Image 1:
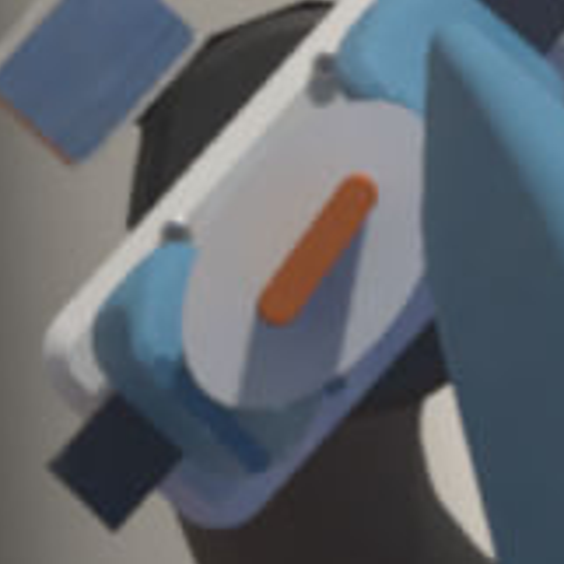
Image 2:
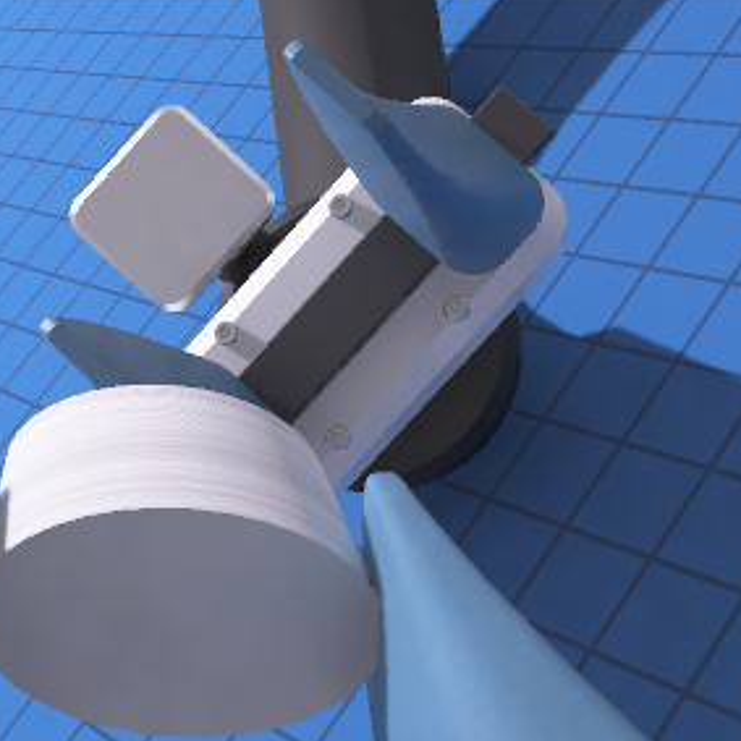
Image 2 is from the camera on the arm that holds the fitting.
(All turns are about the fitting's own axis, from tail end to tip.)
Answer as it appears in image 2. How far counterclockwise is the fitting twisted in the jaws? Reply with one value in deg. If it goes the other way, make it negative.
-6
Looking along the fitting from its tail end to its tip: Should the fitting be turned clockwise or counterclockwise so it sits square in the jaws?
counterclockwise
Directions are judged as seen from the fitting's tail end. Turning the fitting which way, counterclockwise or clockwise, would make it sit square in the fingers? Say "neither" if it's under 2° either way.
counterclockwise
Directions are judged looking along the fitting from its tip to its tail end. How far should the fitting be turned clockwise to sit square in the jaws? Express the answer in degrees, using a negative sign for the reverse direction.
6
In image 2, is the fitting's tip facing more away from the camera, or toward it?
away
